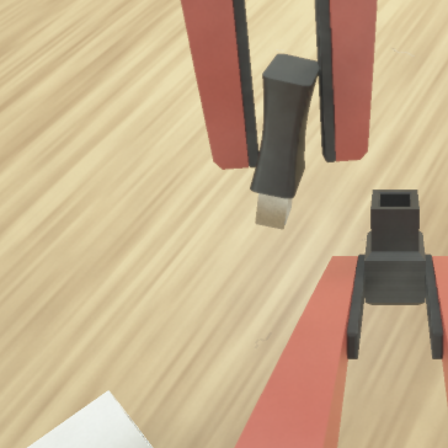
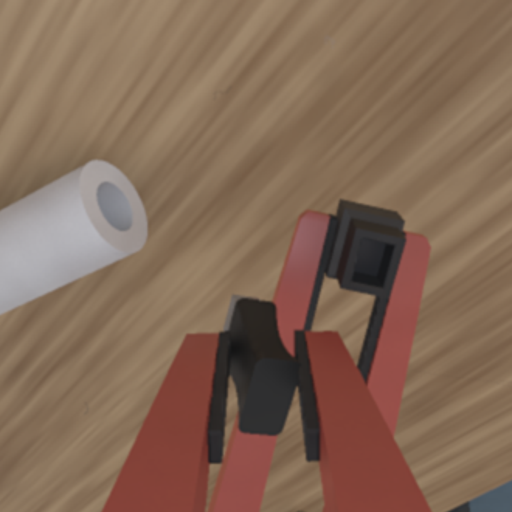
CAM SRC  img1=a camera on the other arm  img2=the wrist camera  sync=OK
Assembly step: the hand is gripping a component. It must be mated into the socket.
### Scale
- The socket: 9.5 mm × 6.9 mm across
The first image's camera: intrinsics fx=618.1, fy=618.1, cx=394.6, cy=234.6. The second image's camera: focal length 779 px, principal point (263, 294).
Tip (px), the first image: (273, 217)
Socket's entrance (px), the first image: (395, 199)
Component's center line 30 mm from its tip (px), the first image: (292, 74)
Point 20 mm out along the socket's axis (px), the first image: (395, 111)
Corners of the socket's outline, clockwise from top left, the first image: (380, 192), (409, 192), (410, 206), (379, 206)
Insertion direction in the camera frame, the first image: [0.00, 0.92, 0.39]
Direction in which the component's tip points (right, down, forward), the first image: [-0.21, 0.84, 0.50]
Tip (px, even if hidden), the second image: (240, 312)
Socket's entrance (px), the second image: (373, 264)
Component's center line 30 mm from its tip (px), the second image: (268, 394)
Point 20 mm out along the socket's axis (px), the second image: (389, 293)
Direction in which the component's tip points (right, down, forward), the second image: [-0.19, -0.46, 0.87]
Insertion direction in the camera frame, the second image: [-0.01, -0.31, 0.95]
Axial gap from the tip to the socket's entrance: 1.7 mm
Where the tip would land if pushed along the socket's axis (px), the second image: (240, 309)
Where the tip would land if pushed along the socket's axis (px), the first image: (274, 225)
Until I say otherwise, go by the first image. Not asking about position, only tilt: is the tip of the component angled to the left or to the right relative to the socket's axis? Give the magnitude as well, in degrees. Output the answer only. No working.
Left, 11 degrees
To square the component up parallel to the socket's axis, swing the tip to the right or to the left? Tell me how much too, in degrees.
Right, 11 degrees
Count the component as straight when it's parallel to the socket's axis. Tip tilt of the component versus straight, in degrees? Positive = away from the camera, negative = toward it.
+9°
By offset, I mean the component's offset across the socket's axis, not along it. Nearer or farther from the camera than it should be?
nearer
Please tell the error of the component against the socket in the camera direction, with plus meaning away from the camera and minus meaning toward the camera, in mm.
-13.2 mm
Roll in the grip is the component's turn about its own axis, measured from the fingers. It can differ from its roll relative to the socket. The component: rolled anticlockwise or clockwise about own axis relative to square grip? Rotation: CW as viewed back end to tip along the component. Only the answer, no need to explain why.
Clockwise
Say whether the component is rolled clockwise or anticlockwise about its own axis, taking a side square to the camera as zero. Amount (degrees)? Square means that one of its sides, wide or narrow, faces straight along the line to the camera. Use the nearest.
Clockwise, 7 degrees
